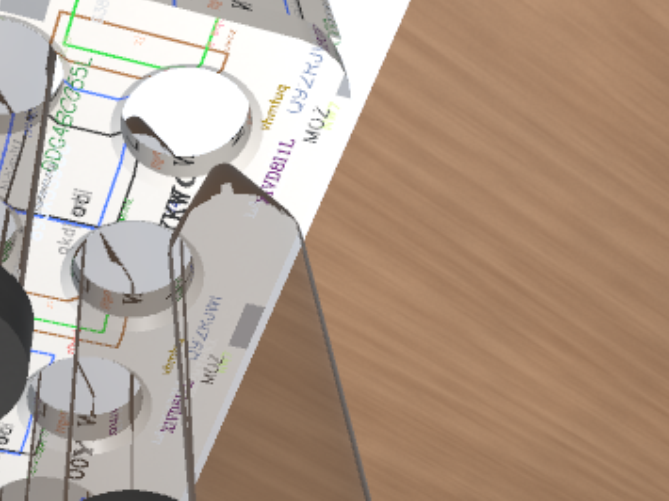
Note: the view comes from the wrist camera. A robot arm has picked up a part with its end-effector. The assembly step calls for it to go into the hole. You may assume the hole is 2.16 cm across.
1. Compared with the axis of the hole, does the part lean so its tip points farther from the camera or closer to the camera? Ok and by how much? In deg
1 degree farther
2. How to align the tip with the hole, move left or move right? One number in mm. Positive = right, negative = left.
-5.0
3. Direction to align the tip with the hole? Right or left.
left
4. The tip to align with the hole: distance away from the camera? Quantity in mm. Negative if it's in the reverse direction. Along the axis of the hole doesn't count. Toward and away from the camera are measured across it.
+2.9
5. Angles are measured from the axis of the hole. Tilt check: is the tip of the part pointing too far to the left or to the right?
left
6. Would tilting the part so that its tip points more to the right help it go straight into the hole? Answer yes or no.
yes
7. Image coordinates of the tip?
(223, 176)
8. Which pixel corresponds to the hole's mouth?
(187, 129)
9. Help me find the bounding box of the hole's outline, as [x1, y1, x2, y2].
[121, 73, 253, 183]
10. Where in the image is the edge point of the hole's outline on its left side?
(120, 135)
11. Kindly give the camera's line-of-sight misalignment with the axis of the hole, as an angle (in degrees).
35
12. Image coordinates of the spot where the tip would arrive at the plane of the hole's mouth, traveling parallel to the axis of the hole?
(216, 112)
